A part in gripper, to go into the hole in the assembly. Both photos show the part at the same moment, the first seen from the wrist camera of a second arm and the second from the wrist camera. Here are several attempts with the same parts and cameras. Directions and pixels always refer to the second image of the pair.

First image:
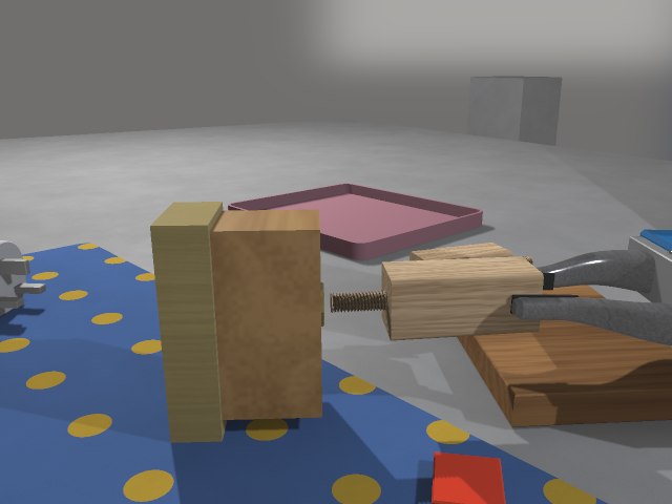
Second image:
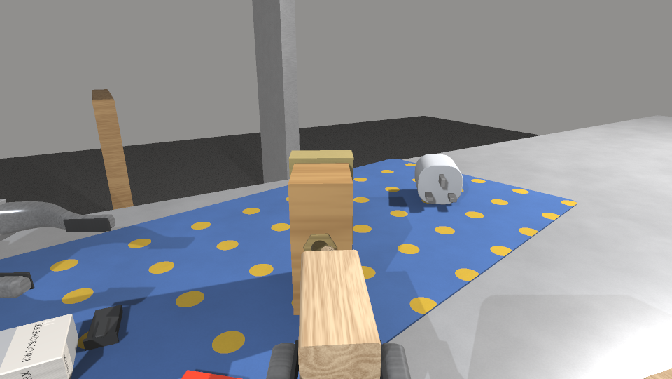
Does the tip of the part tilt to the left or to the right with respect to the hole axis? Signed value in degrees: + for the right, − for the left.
-2.3

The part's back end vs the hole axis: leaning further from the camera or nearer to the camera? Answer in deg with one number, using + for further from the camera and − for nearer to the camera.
-1.1

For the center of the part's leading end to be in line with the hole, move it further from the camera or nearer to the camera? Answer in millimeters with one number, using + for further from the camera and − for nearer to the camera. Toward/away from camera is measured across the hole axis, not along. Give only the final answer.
-1.1

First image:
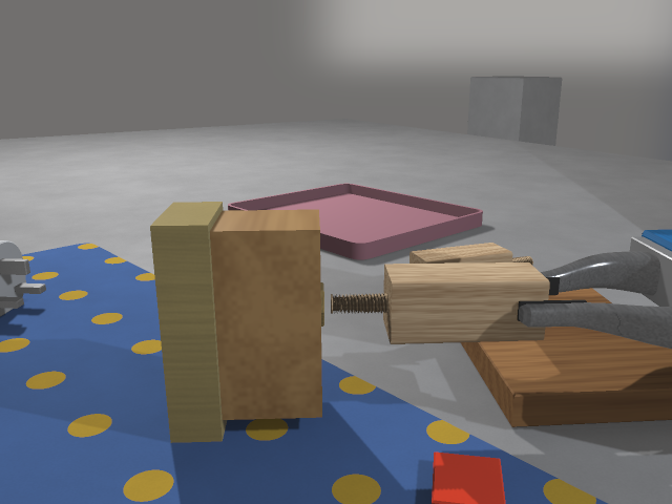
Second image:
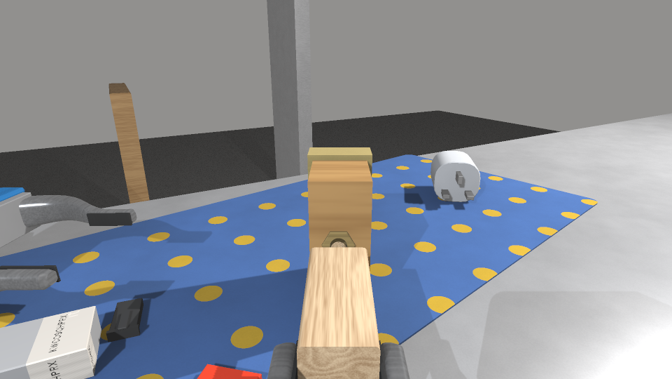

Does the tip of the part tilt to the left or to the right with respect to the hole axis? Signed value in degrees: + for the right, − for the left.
0.0

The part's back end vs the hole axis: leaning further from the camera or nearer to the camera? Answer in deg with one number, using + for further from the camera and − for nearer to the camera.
0.0

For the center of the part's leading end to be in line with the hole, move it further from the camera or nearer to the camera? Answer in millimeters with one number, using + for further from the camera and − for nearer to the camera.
0.0

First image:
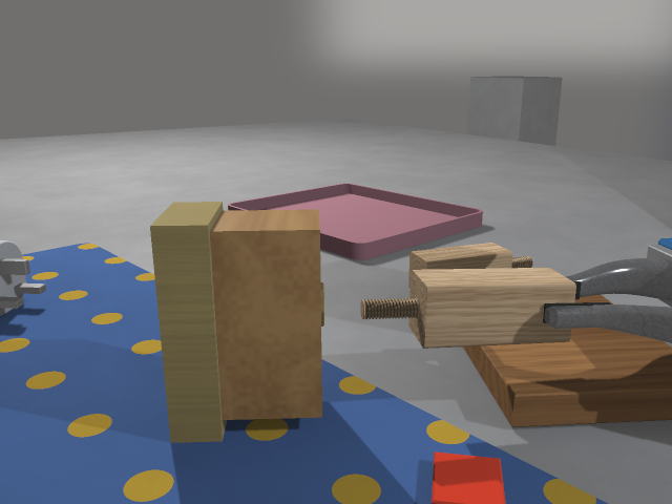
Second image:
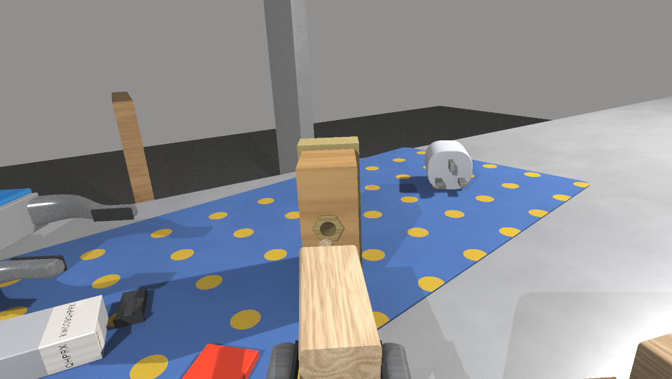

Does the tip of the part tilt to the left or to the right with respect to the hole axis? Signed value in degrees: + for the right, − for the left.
-5.1

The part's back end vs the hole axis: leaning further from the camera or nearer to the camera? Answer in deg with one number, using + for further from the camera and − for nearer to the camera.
0.8

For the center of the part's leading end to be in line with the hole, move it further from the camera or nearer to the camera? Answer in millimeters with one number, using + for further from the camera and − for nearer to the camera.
-2.2

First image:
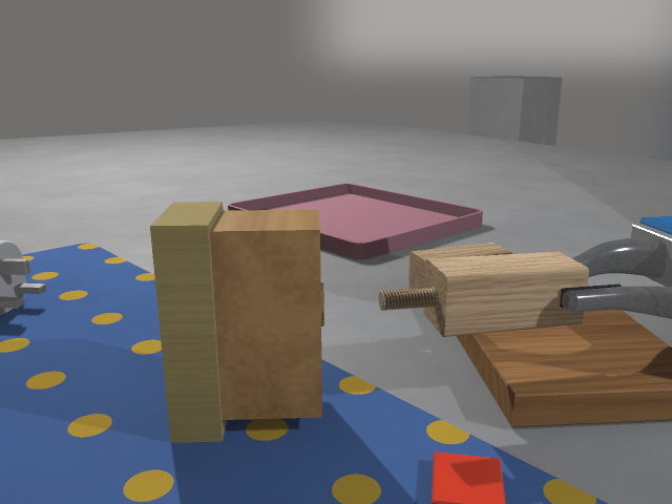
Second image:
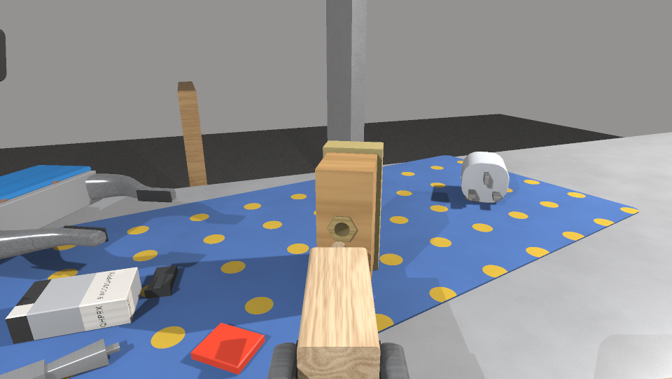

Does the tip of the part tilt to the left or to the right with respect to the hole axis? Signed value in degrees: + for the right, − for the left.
-8.2

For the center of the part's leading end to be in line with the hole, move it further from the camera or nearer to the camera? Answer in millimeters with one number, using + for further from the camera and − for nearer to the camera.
0.8
